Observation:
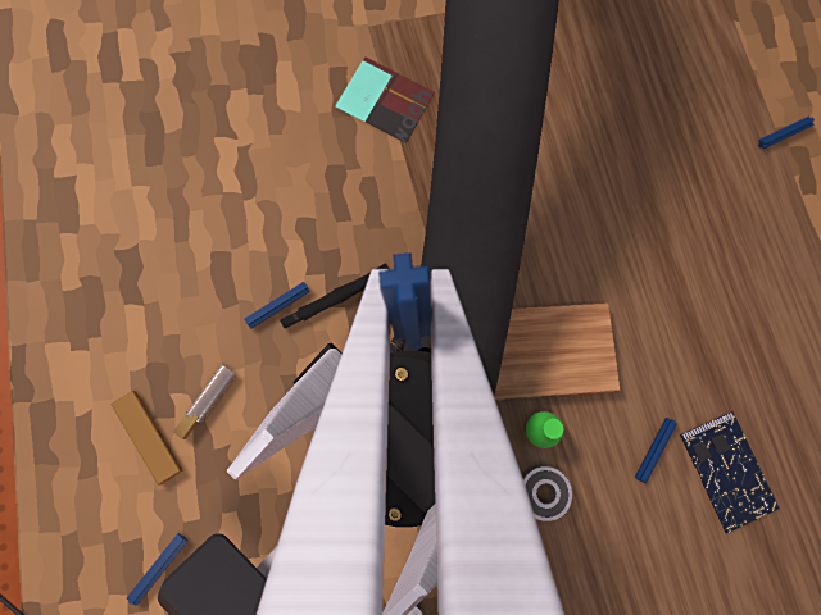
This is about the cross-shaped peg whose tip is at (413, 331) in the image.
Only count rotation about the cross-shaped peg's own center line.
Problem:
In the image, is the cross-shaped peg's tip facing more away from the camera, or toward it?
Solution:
Away
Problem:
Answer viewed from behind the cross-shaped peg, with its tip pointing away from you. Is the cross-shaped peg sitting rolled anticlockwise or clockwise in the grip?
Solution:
Anticlockwise
